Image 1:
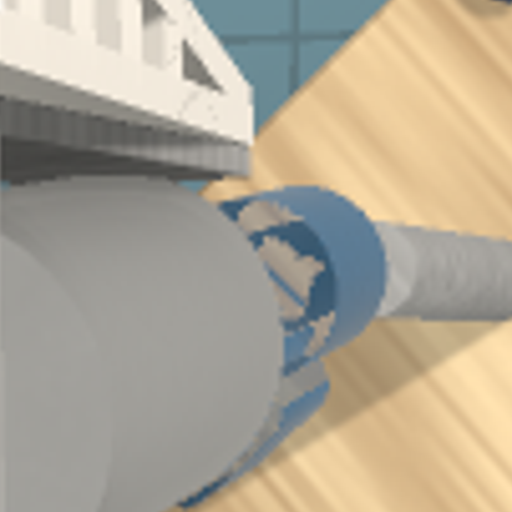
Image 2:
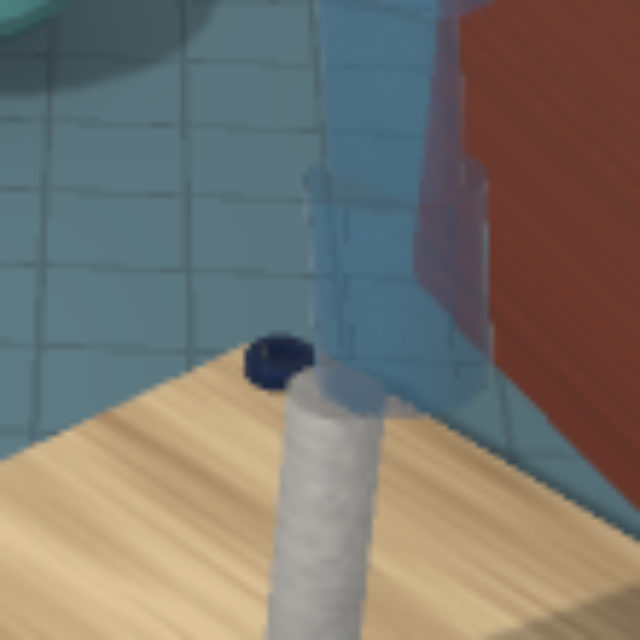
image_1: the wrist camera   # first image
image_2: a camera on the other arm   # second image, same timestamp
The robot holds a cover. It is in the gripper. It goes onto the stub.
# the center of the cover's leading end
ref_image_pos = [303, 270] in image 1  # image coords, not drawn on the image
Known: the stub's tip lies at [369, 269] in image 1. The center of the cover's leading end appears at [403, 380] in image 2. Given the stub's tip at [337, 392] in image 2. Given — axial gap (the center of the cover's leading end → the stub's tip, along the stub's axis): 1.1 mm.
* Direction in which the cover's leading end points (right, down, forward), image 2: [0.10, 0.90, 0.43]
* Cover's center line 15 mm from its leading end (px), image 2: [394, 175]
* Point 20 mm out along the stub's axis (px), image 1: [257, 259]
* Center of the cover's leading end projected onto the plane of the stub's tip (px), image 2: [401, 394]
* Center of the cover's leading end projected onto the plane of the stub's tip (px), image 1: [309, 270]
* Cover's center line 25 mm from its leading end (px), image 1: [198, 310]
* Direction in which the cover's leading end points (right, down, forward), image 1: [0.31, -0.19, 0.93]
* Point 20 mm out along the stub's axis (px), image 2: [363, 133]

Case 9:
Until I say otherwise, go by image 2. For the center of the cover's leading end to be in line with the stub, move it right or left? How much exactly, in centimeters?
0.43 cm left
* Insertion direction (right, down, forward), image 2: [-0.01, 0.84, 0.55]

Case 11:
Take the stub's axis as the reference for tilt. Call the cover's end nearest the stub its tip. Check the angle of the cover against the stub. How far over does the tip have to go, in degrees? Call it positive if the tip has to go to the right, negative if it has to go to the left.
-7.7°

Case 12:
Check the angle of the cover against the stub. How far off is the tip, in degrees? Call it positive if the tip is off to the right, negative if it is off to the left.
+7.7°

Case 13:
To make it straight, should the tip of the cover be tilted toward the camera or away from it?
The tip should be tilted 6.2° away from the camera.

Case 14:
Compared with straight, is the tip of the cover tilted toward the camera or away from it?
The tip is tilted 6.2° toward the camera.

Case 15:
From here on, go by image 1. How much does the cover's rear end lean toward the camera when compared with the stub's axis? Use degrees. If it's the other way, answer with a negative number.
7.5
